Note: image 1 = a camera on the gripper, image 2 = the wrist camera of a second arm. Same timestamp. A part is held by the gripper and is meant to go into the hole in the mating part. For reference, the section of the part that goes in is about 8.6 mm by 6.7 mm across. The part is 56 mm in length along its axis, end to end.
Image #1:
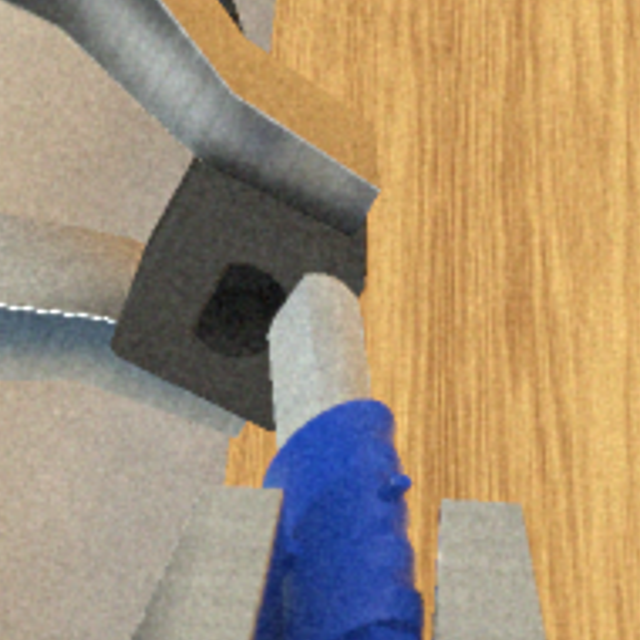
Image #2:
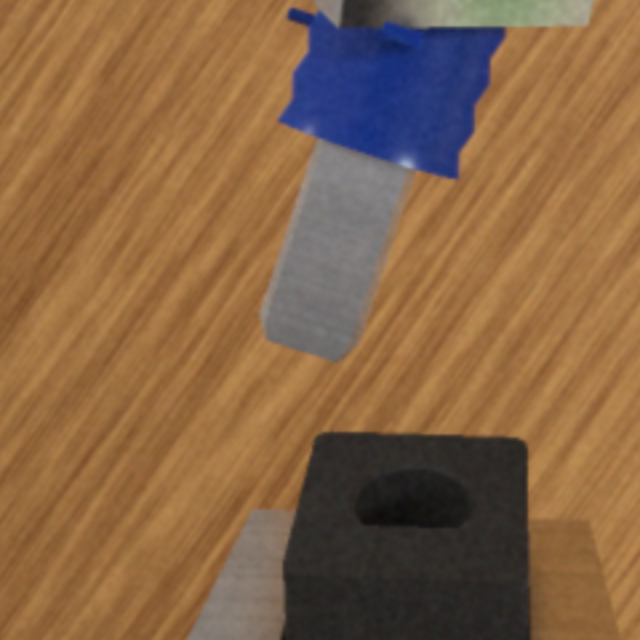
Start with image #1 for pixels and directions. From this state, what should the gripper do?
Swing the part's back end 10 degrees left and 22 degrees to the near side, pivoting on its tip. Move the part 6.4 mm left and 7.5 mm to the far side. Then slide it straight in.
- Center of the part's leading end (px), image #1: (310, 301)
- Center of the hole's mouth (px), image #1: (238, 313)
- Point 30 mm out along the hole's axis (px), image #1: (206, 474)
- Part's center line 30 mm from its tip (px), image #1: (344, 609)
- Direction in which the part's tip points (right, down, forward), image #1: [-0.14, -0.55, 0.82]
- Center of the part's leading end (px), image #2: (303, 345)
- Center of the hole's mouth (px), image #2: (413, 500)
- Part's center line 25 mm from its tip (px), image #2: (398, 57)
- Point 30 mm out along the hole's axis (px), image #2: (413, 163)
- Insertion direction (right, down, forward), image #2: [-0.01, 0.95, 0.32]
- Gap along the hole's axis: 12.2 mm
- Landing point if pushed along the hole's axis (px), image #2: (308, 472)
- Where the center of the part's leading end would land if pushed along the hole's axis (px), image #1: (314, 249)

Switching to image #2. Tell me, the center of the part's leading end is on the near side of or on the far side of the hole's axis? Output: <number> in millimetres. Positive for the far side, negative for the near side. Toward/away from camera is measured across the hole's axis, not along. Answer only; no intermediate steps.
4.5

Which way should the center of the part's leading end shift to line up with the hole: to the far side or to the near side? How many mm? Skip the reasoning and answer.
Near side, 4.5 mm

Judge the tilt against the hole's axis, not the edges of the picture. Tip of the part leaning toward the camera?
Yes
